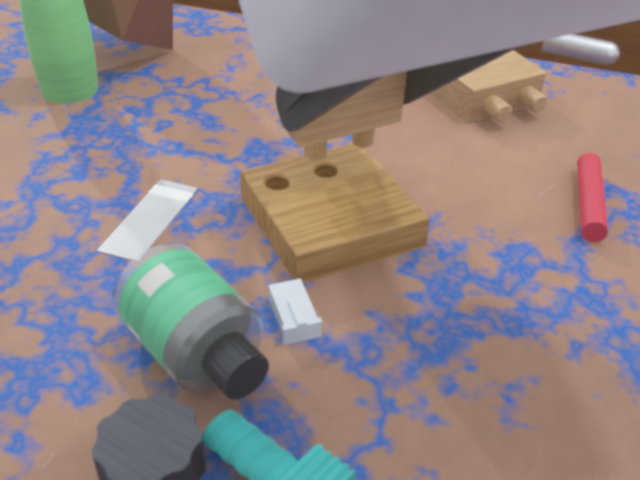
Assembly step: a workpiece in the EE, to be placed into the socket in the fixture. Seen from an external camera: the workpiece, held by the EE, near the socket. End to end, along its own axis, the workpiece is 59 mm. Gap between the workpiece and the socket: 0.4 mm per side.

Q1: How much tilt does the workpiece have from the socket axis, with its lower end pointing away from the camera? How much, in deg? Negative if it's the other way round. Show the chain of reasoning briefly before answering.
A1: If it were straight, the workpiece would be seen about 57° from end-on
It's seen about 56° from end-on
Its top leans 57 - 56 = 1° nearer to the camera, so its lower end points further from the camera
=> 1
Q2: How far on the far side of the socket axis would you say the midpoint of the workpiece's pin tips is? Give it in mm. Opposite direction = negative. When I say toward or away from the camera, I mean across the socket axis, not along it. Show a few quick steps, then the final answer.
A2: Lower end at [339, 148], socket at [302, 175]
Gap along the axis ≈ 9.1 mm
Pushed straight in, it lands at [338, 167]
Its miss has a component of 8.8 px further from the camera
Scale that way ≈ 1.43 px/mm
Offset = 8.8 / 1.43 = 6.2 mm
=> 6.2
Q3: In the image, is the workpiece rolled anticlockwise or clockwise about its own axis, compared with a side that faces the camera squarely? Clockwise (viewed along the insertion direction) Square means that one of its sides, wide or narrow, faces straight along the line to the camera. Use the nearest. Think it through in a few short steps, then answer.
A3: Across its lower end, its midline runs from [305, 157] to [372, 140]
Square to the camera, that would run from [301, 146] to [376, 150]
So it's rolled about 29° anticlockwise
=> Anticlockwise
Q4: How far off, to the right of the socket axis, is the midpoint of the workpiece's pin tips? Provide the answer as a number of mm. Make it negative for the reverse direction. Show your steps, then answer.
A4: Lower end at [339, 148], socket at [302, 175]
Gap along the axis ≈ 9.1 mm
Pushed straight in, it lands at [338, 167]
Its miss has a component of 36.0 px to the right
Scale that way ≈ 2.51 px/mm
Offset = 36.0 / 2.51 = 14.3 mm
=> 14.3
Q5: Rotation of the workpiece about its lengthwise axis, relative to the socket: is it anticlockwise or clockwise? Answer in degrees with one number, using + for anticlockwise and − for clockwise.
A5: 1
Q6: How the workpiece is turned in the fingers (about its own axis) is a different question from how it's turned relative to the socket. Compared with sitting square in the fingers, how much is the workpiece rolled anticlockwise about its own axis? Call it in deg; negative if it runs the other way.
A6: 0
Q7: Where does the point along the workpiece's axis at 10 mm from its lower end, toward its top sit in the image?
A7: [340, 127]
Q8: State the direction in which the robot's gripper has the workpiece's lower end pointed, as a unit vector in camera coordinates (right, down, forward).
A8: [-0.04, 0.75, 0.66]
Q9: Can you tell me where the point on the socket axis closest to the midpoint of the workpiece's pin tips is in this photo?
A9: [302, 156]
